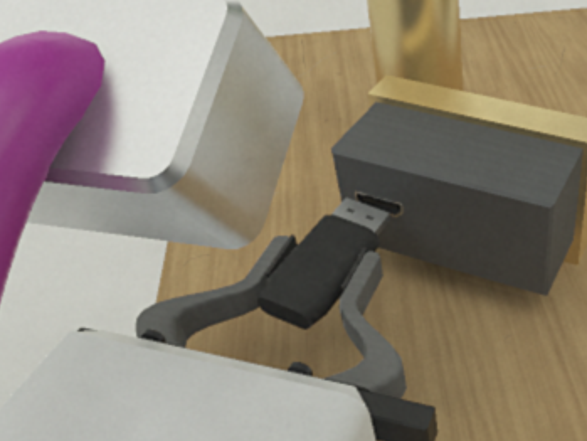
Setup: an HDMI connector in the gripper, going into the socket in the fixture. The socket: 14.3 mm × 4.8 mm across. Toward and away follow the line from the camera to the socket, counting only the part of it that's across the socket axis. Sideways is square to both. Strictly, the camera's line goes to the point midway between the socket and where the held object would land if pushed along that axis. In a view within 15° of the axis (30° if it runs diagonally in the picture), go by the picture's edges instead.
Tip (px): [368, 210]
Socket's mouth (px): [379, 204]
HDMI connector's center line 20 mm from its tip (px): [330, 256]
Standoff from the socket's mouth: 3 mm
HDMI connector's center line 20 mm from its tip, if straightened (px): [331, 255]
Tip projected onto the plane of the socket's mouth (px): [373, 204]
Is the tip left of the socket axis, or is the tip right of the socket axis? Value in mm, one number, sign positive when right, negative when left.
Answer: -1
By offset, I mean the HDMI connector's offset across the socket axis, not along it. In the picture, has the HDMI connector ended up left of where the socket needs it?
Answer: Yes
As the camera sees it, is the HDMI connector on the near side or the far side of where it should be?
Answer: the far side
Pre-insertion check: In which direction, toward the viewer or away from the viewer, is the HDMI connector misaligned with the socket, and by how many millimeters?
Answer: Away from the viewer, 2 mm
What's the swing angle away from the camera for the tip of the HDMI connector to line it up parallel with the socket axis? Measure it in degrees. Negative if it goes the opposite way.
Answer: 2
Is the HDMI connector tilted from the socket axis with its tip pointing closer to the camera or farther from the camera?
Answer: Closer
